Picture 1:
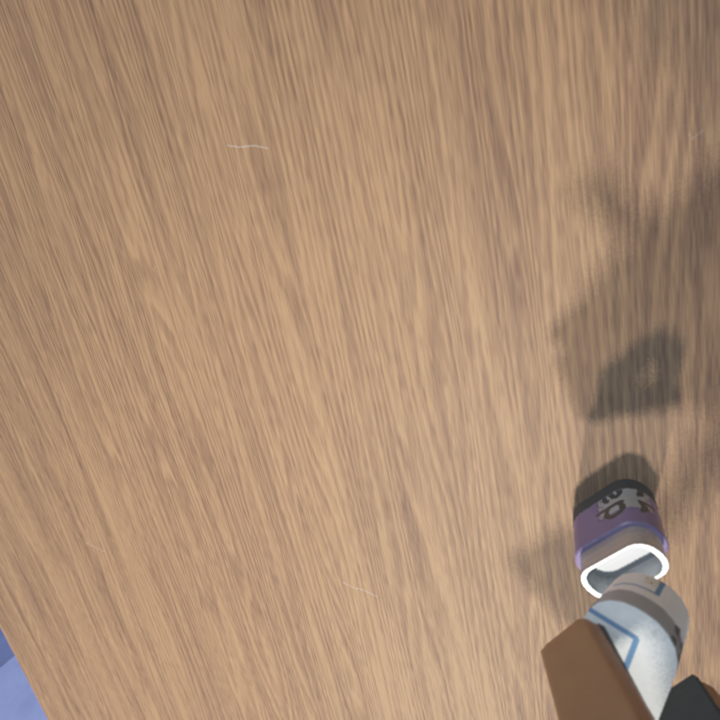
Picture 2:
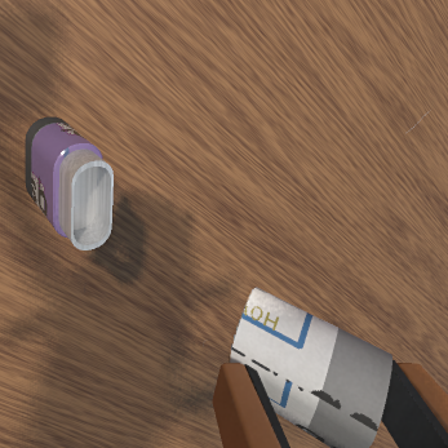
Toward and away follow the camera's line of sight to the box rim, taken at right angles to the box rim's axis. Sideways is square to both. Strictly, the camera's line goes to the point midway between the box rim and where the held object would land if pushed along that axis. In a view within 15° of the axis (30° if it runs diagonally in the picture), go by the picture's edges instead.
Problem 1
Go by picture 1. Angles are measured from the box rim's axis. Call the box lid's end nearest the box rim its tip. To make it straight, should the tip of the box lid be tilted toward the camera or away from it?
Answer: The tip should be tilted 28° toward the camera.

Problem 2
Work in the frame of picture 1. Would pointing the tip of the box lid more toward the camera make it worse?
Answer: No

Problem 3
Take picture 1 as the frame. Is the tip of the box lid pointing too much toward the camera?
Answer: No

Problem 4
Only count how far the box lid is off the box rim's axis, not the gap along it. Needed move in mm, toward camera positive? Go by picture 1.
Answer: -23.4 mm

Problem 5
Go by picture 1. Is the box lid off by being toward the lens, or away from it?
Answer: Toward the lens, 23.4 mm.

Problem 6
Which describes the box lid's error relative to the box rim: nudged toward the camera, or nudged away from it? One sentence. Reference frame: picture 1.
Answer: It's nudged toward the camera.

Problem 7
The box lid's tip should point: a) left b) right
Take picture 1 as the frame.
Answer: a

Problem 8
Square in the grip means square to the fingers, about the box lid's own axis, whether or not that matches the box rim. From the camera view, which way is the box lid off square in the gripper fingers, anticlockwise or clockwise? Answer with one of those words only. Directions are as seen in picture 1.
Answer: anticlockwise

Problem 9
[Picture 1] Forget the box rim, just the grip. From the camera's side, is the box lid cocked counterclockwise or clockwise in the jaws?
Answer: counterclockwise

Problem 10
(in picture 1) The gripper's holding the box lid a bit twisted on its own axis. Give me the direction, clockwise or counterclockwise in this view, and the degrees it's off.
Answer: Counterclockwise, 25°

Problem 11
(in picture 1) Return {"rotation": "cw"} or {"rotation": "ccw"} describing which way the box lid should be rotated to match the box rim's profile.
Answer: {"rotation": "cw"}

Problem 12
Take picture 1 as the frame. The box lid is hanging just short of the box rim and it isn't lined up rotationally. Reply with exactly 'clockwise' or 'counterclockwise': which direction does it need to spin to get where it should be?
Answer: clockwise
